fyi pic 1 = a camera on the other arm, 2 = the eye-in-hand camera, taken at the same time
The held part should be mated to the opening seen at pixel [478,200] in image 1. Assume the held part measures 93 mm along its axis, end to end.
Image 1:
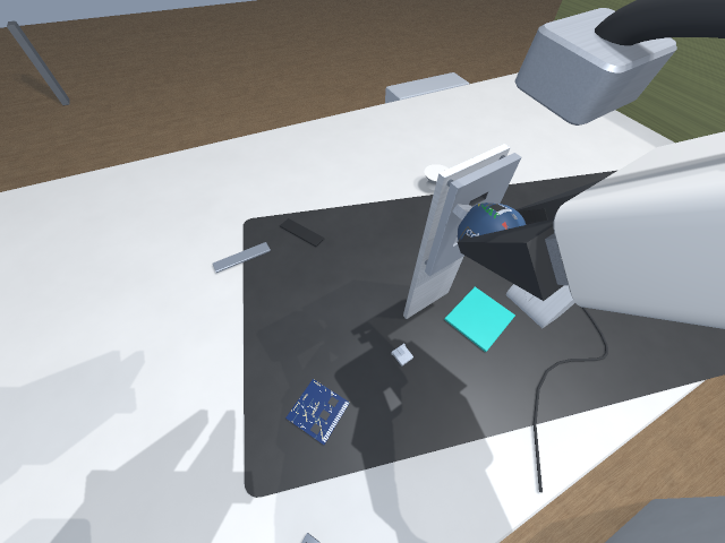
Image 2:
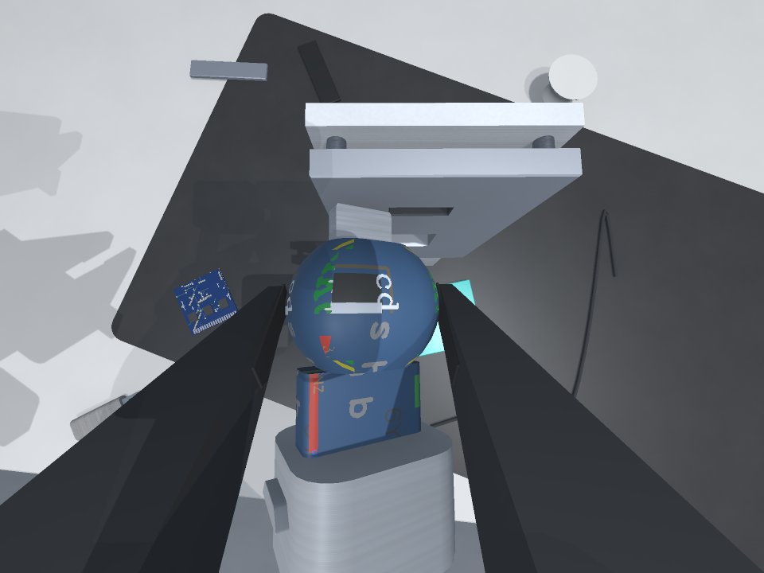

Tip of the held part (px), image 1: (460, 208)
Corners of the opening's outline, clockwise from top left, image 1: (470, 201), (488, 192), (485, 199), (467, 208)
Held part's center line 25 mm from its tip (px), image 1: (486, 229)
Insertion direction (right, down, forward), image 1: [-0.57, -0.67, 0.48]
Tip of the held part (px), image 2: (360, 210)
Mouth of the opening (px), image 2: (419, 211)
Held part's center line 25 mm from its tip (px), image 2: (361, 292)
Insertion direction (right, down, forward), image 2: [-0.01, -1.00, 0.10]
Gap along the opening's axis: 0.1 mm
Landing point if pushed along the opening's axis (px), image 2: (360, 210)
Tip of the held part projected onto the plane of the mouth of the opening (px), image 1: (460, 207)
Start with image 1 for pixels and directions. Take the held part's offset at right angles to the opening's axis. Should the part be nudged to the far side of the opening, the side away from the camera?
Yes
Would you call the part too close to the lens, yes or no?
Yes
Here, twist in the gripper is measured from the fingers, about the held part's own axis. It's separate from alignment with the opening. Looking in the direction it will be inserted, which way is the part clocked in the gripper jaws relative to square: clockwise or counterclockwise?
Clockwise
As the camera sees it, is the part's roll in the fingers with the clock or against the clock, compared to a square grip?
with the clock
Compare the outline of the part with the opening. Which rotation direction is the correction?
Counterclockwise
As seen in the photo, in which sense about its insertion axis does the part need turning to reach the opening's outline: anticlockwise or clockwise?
anticlockwise
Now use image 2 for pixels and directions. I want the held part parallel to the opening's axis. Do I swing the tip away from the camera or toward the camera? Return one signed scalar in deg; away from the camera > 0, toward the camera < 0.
0
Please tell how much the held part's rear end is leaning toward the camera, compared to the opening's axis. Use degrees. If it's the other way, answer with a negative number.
0
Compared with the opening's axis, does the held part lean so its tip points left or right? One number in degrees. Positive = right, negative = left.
0
